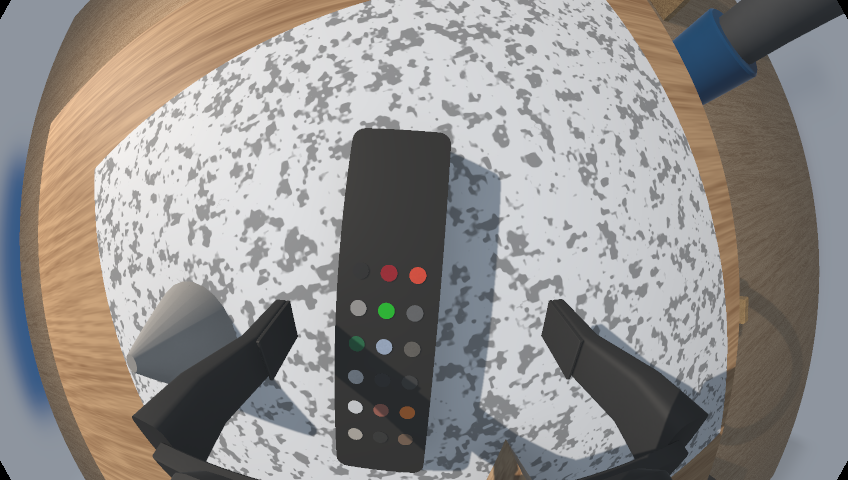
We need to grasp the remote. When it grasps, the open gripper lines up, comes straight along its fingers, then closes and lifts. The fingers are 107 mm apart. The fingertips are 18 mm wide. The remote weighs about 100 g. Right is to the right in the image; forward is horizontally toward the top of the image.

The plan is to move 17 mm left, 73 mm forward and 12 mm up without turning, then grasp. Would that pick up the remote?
No

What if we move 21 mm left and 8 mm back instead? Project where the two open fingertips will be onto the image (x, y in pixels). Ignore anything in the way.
(254, 332) and (497, 339)

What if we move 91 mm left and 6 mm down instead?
(164, 300) and (333, 317)
